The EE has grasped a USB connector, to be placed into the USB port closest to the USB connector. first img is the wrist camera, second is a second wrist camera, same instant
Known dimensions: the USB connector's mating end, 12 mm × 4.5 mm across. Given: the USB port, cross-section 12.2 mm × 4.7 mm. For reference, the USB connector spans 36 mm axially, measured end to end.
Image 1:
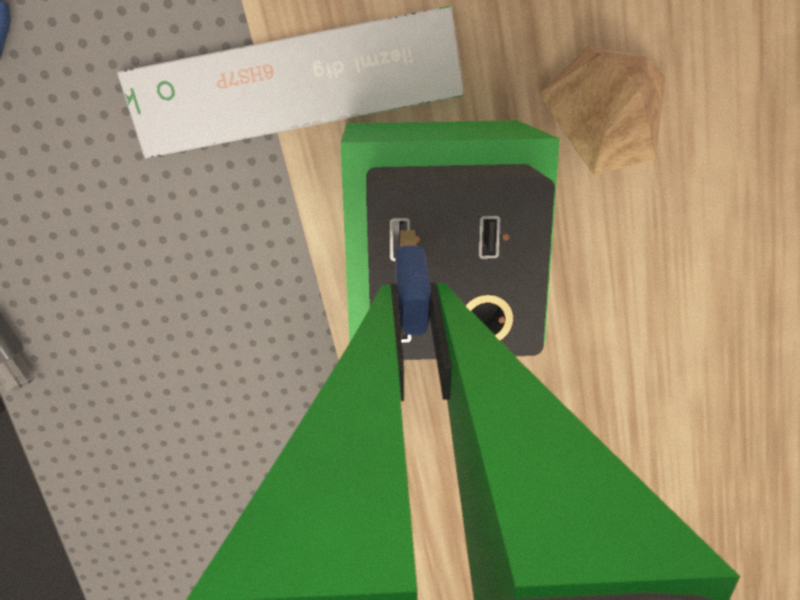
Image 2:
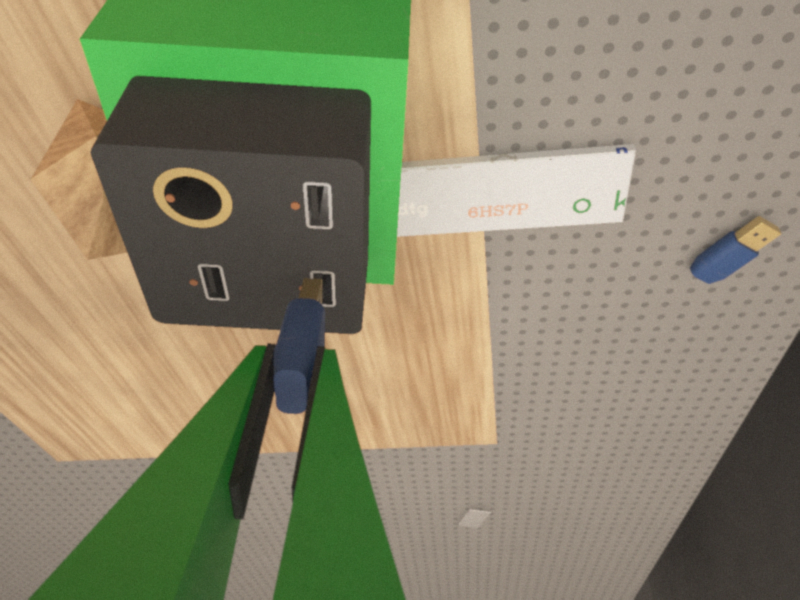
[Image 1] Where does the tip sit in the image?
(407,246)

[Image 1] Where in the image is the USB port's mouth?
(400,239)

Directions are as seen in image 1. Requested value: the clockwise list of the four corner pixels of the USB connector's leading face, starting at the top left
(400,230), (414,229), (414,262), (399,263)

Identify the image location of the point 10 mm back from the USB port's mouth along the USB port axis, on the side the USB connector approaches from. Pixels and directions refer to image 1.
(401,248)

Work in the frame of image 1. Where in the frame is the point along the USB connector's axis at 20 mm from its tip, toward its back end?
(411,283)

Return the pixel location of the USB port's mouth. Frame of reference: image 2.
(323,289)

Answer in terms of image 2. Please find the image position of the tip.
(313,298)

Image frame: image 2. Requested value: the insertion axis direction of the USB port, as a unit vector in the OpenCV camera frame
[0.03, -0.76, 0.65]

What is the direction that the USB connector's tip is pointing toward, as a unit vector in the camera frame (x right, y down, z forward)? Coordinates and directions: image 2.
[0.02, -0.55, 0.83]

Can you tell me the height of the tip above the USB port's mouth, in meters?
0.0042

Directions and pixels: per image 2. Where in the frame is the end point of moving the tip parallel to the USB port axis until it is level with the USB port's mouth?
(315,285)

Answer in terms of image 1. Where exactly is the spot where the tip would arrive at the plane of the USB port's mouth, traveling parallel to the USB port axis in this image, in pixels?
(406,243)

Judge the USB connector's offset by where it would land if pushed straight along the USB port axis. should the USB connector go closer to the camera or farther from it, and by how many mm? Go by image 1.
closer to the camera, 1.5 mm

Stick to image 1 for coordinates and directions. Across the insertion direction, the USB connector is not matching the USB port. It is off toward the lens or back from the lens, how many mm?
Back from the lens, 1.5 mm.

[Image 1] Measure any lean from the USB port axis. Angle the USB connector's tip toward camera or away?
away

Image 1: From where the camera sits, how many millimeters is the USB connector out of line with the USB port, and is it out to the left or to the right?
1.8 mm, to the right

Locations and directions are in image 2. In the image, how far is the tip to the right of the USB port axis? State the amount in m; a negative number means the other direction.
-0.0021
